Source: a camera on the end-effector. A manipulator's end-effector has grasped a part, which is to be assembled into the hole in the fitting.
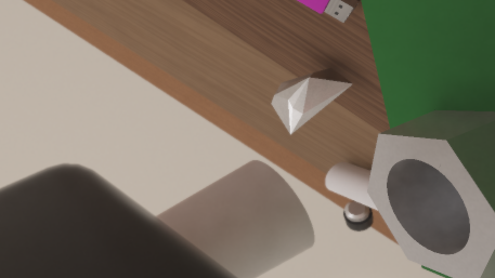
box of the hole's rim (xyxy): [387, 158, 470, 254]
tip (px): (278, 204)
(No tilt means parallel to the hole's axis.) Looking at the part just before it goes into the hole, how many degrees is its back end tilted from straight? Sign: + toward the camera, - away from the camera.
-2°
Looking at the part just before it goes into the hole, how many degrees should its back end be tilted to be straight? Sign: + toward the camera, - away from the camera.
+2°
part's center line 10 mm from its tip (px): (236, 228)
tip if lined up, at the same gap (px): (292, 259)
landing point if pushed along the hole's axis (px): (417, 147)
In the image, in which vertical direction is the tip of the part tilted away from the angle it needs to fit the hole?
Up
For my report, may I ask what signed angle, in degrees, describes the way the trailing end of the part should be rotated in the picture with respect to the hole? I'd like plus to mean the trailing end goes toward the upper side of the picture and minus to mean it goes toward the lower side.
+8°
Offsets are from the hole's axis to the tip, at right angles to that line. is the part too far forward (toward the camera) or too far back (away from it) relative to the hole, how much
too far forward, 7.2 mm
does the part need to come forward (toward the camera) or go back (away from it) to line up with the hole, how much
back, 7.2 mm
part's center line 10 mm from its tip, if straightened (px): (233, 222)
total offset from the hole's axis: 14.0 mm
